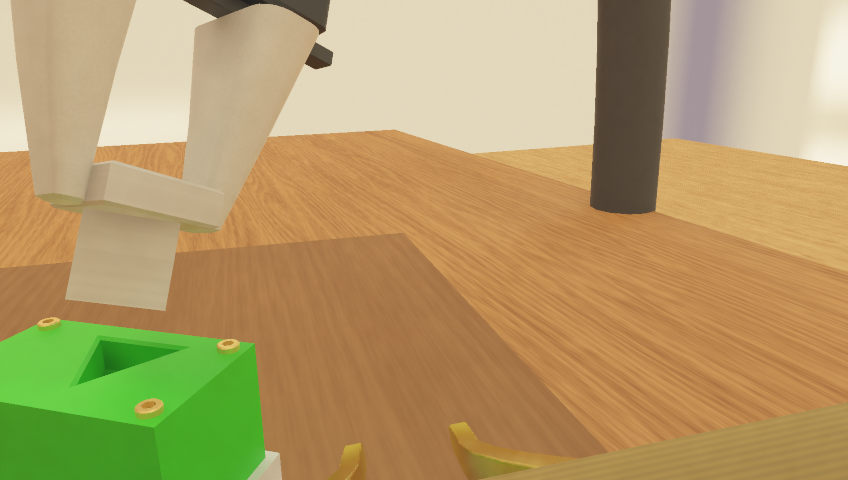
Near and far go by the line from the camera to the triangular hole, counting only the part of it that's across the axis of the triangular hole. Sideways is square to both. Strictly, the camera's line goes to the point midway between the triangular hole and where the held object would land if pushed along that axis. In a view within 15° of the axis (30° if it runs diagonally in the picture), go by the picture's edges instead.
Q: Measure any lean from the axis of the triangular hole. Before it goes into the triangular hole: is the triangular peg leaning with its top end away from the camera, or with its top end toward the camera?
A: away

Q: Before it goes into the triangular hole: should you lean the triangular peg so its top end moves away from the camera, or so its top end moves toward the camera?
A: toward

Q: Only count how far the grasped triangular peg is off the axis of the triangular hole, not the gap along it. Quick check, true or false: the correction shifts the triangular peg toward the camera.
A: False

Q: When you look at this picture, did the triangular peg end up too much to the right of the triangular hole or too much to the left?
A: right

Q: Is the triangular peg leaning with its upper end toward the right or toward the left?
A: Its upper end is leaning toward the right.

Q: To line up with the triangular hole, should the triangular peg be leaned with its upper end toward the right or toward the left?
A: Its upper end should be leaned toward the left.
